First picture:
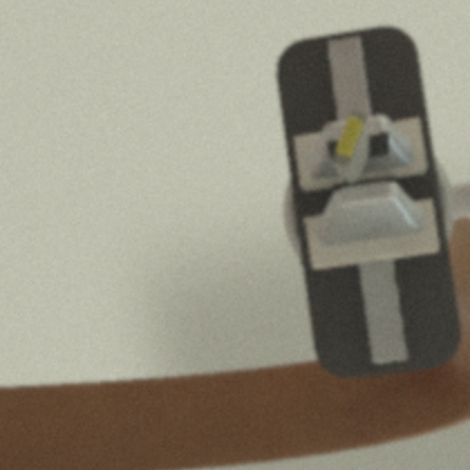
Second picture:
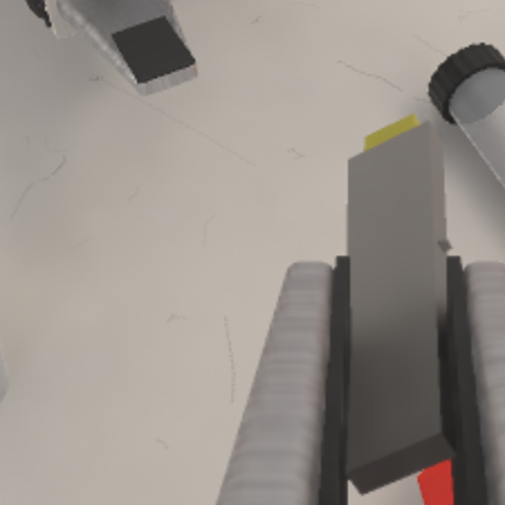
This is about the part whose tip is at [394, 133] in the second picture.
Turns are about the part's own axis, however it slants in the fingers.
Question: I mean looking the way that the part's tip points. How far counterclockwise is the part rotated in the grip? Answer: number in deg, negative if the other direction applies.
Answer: 29
